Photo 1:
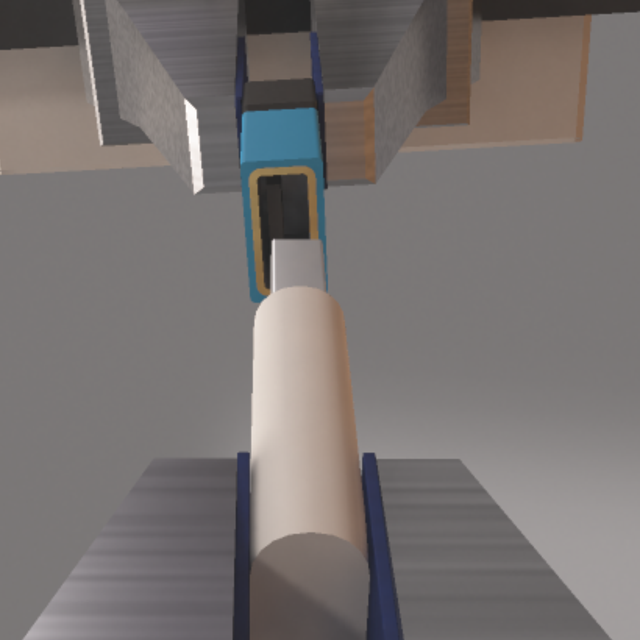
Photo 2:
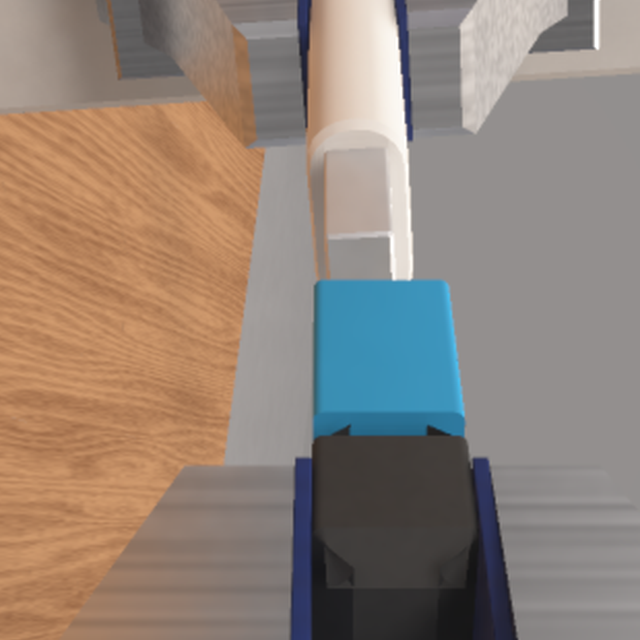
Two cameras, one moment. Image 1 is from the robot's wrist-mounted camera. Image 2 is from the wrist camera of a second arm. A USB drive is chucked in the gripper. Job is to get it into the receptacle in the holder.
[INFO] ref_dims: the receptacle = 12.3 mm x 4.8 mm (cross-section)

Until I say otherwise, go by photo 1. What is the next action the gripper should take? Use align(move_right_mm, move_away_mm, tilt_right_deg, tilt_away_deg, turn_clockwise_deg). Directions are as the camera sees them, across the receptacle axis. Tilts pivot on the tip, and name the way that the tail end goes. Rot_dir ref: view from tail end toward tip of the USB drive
align(-0.7, -1.3, 0, 1, -4)

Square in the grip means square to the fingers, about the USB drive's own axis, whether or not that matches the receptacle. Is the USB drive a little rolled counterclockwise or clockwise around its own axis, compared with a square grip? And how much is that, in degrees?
0°

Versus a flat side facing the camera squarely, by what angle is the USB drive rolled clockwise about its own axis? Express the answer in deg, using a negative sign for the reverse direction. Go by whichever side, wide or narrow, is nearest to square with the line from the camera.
3

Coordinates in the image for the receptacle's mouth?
[285, 232]

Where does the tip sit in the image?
[295, 298]

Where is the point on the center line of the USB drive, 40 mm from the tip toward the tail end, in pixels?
[307, 605]

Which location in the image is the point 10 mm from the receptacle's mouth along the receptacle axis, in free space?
[287, 282]

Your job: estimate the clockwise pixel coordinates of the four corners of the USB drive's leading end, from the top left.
[271, 237], [322, 238], [318, 355], [270, 355]

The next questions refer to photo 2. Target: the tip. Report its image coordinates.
[363, 312]

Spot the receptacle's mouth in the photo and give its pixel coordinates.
[379, 388]

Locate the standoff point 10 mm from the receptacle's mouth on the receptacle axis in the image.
[374, 300]

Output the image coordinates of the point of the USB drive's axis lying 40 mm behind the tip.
[355, 57]

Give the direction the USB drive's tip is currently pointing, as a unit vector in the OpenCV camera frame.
[0.00, 0.55, -0.83]

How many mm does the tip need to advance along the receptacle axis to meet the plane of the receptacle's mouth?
10.6 mm

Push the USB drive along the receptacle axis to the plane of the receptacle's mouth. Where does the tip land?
[367, 406]

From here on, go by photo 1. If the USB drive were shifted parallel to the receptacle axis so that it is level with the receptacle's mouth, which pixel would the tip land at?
[293, 244]
